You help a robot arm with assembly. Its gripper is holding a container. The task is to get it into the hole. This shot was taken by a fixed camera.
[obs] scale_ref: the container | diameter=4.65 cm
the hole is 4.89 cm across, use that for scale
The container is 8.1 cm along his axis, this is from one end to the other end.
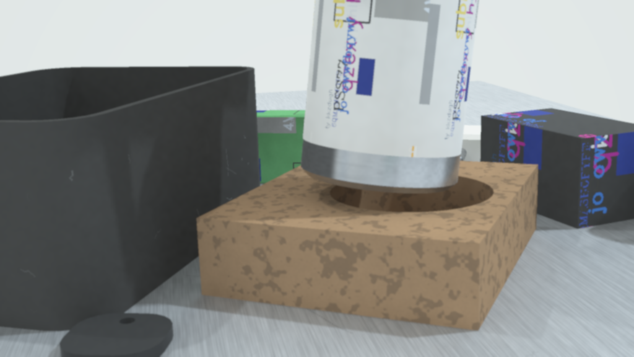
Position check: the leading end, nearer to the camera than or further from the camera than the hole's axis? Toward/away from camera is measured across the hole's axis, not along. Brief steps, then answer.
Leading end at (377, 179), hole at (410, 190)
Gap along the axis ≈ 4.5 mm
Pushed straight in, it lands at (378, 193)
Its miss has a component of 2.9 px nearer to the camera
Scale that way ≈ 0.81 px/mm
Offset = 2.9 / 0.81 = 3.6 mm
Answer: Nearer

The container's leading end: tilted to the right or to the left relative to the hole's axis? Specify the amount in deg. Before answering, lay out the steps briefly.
Leading end at (377, 179)
50 mm back along its center line: (395, 7)
If it were straight, that would be at (375, 7)
The difference has a component of 20.3 px to the right
At about 3.52 px/mm, that's 20.3 / 3.52 = 5.8 mm
Its upper end leans asin(5.8 / 50) = 7° that way, so its leading end points to the left
Answer: Left, 7°

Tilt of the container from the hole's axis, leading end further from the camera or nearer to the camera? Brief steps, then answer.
If it were straight, the container would be seen about 77° from end-on
It's seen about 81° from end-on
Its upper end leans 81 - 77 = 4° further from the camera, so its leading end points nearer to the camera
Answer: Nearer
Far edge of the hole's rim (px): (409, 172)
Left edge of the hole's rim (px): (330, 191)
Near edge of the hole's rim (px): (412, 212)
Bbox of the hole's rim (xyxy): [329, 172, 493, 212]
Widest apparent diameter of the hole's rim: 164 px
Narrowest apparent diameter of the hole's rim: 40 px
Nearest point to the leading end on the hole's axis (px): (410, 175)
